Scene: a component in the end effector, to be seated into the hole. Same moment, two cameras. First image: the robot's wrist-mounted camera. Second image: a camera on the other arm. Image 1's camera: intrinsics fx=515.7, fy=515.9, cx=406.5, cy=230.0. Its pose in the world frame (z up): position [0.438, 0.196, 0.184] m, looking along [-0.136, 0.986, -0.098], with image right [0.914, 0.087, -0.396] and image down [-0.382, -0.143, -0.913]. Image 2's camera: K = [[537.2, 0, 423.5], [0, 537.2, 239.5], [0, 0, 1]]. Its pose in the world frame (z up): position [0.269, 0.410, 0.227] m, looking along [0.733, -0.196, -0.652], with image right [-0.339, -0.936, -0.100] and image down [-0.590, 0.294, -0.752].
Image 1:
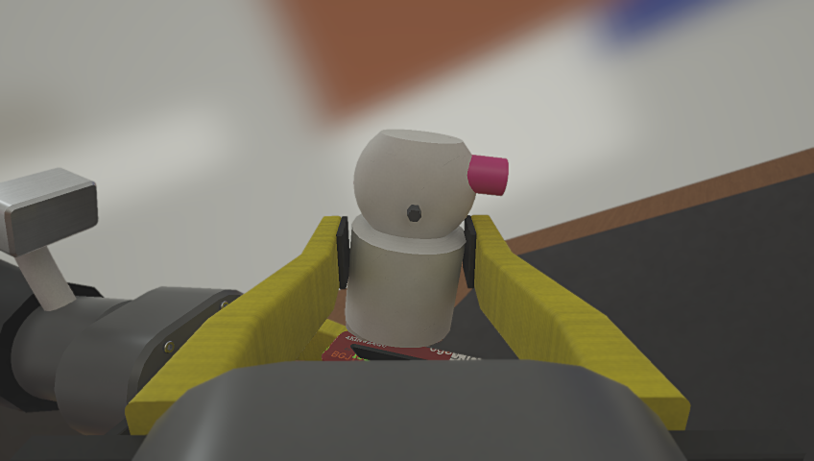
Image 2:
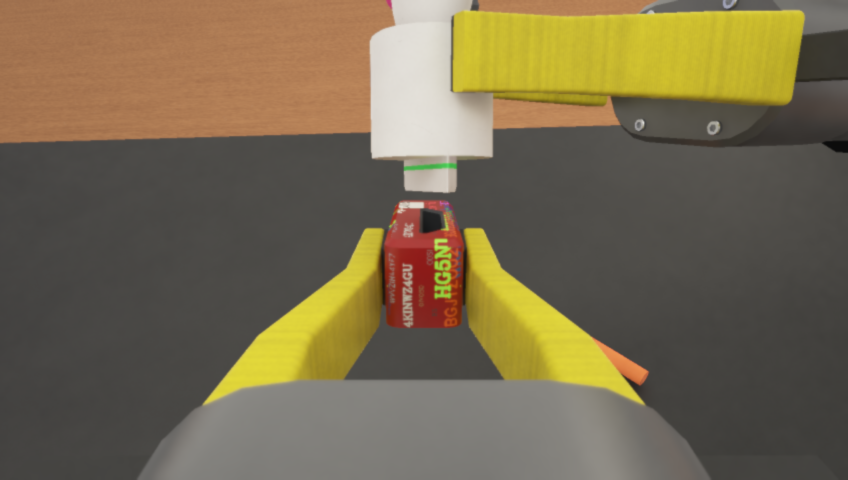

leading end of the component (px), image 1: [395, 339]
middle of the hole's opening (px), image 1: [395, 359]
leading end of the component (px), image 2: [431, 191]
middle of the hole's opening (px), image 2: [432, 219]
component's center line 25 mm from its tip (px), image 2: [431, 105]
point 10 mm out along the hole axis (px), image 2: [432, 186]
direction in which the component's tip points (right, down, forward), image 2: [0.00, 0.99, 0.11]
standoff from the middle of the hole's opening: 8.5 mm
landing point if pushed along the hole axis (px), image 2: [431, 219]
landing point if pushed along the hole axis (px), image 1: [395, 359]
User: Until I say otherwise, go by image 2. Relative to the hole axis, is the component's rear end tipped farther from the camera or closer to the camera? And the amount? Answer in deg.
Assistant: 7° farther
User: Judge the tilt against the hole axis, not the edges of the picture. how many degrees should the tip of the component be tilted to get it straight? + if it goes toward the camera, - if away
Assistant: -7°
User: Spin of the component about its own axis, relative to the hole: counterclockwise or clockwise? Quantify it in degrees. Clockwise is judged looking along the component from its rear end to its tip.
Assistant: 21° counterclockwise
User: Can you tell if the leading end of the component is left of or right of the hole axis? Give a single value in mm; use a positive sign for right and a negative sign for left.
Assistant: -0.1
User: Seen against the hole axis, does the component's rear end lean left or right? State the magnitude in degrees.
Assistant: 0°
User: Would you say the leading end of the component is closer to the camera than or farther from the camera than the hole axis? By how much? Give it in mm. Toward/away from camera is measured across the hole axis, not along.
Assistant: 0.2 mm farther
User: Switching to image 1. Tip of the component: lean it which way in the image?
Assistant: Right
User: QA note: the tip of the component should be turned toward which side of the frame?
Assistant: Right
